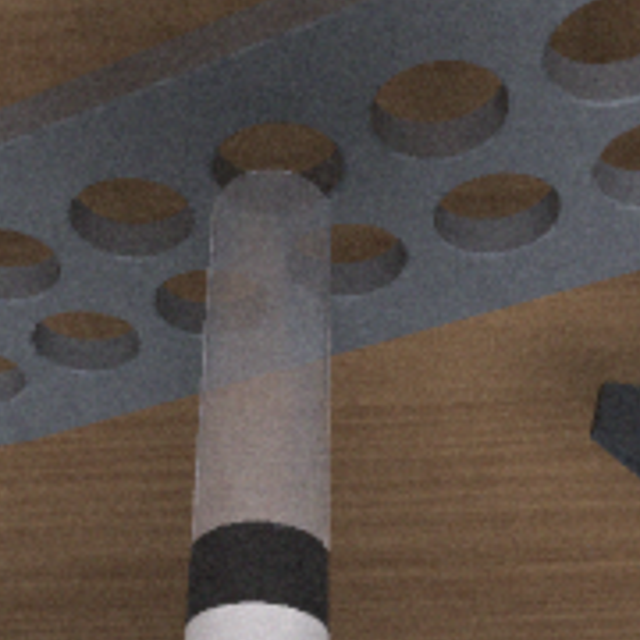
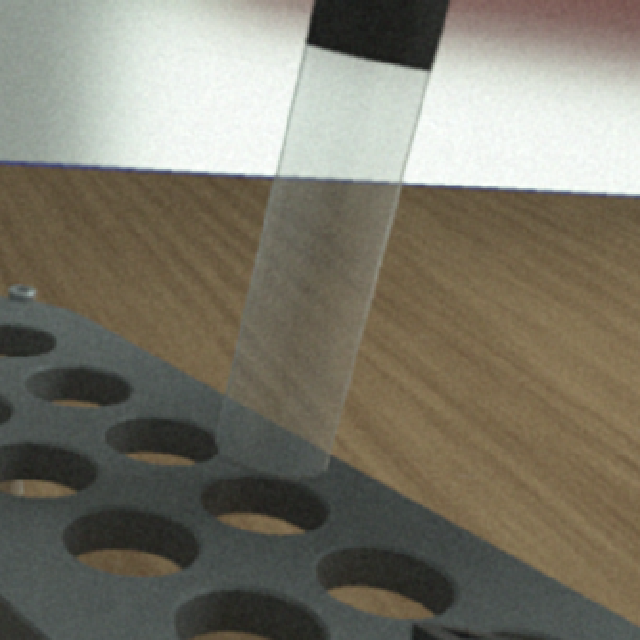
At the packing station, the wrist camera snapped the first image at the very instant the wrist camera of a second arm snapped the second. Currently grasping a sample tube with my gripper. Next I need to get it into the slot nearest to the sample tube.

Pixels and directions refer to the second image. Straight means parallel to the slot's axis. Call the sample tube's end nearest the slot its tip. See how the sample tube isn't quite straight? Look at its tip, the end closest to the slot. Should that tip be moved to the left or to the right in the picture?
Right
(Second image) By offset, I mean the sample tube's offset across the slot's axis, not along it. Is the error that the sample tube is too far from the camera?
Yes
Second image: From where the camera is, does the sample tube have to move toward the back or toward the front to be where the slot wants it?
front
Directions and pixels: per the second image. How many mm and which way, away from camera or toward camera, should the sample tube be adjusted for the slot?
0.7 mm toward the camera.
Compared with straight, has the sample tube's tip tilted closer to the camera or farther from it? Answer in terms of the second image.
Closer to the camera.
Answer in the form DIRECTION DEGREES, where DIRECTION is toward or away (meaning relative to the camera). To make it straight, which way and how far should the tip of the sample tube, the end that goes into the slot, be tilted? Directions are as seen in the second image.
away 4
